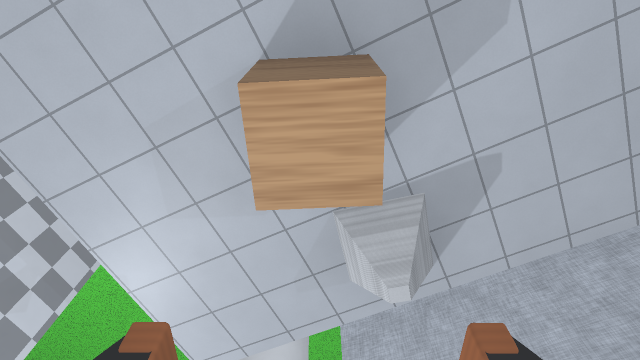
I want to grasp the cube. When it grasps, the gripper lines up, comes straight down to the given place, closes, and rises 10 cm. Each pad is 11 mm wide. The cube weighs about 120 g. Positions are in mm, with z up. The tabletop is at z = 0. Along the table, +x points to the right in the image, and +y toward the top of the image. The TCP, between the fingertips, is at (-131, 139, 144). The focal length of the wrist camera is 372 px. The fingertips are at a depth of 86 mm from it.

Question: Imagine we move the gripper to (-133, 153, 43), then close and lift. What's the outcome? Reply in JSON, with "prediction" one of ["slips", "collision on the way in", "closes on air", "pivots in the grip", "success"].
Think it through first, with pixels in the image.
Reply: Open fingertips: (243, 134) and (388, 135)
Their height above the table: 43 mm
Way in: clear.
The fingers overlap it by 15 mm from their tips.
Width at the pads: 58 mm
Once gripped, the pads press on it head-on.
Weight: about 120 g
Center of mass: (316, 127), 1 mm horizontally from the middle of where it's gripped
The pads can hold that.
Answer: {"prediction": "success"}

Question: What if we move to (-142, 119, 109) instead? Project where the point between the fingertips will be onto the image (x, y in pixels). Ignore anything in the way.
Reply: (286, 295)

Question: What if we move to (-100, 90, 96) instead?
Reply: (396, 327)

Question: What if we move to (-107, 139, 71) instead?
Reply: (379, 190)

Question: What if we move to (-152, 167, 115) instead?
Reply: (242, 177)
